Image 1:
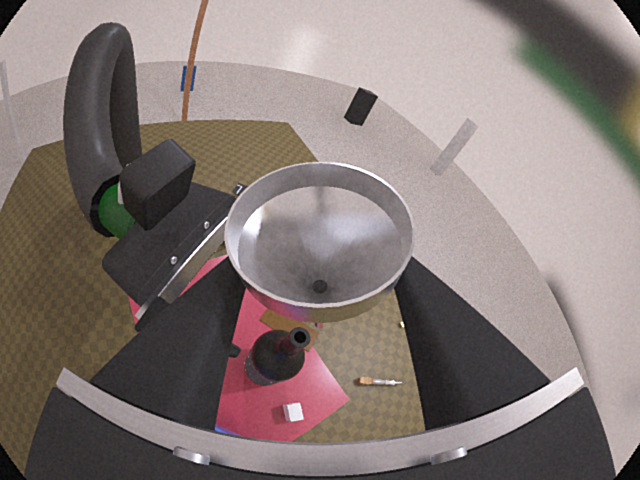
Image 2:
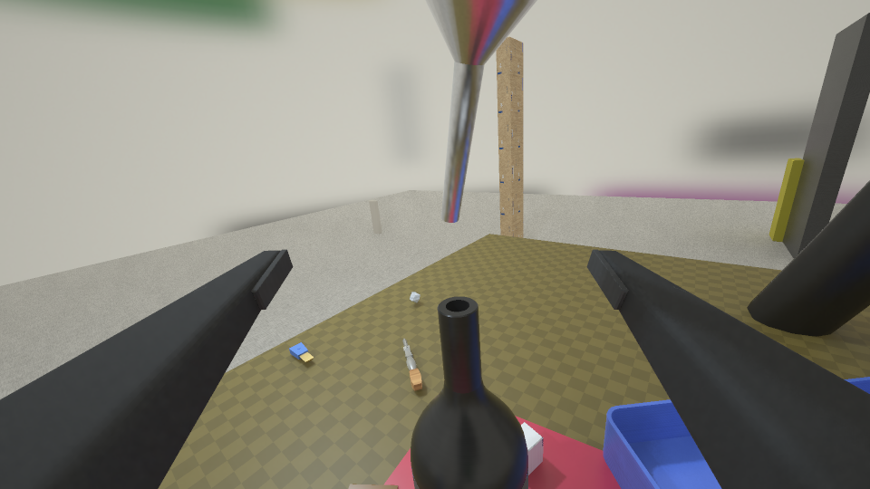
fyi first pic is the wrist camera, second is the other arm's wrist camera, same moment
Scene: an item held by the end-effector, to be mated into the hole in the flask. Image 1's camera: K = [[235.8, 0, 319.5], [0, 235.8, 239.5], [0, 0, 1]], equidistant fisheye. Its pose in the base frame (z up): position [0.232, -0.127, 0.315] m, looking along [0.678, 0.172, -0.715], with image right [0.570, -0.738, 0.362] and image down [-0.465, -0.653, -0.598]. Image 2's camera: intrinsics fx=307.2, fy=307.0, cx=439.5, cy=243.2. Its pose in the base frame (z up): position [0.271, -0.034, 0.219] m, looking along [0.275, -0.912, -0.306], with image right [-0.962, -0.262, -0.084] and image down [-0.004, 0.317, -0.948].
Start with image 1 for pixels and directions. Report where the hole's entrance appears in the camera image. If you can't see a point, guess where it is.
(300, 337)
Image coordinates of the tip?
(319, 323)
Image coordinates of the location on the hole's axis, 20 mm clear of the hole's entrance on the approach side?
(309, 329)
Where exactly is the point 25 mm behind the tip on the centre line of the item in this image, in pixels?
(319, 307)
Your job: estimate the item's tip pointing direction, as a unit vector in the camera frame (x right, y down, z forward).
[0.00, 0.62, 0.79]
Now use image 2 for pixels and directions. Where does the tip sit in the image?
(450, 217)
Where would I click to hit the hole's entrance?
(457, 305)
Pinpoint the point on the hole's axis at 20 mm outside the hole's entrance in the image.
(453, 256)
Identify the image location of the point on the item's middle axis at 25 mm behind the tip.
(458, 147)
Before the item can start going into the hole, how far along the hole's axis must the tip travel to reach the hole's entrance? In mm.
34 mm
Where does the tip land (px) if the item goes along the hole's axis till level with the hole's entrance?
(456, 303)
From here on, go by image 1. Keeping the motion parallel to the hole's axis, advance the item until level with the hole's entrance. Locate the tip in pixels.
(302, 337)
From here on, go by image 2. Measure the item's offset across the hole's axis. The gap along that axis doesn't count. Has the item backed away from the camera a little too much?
Yes
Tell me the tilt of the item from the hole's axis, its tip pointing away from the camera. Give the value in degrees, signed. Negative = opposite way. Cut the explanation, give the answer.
19
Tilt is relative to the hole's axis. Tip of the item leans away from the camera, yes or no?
Yes
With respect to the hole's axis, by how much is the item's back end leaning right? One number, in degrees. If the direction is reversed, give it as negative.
10
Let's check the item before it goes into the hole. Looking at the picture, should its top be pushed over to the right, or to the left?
Left
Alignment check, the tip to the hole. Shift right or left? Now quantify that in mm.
0 mm
